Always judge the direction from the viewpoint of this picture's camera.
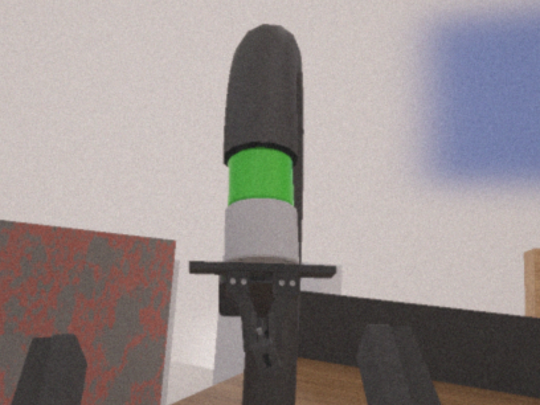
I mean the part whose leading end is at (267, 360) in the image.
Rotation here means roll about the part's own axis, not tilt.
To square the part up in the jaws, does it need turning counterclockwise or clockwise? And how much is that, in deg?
22 deg clockwise
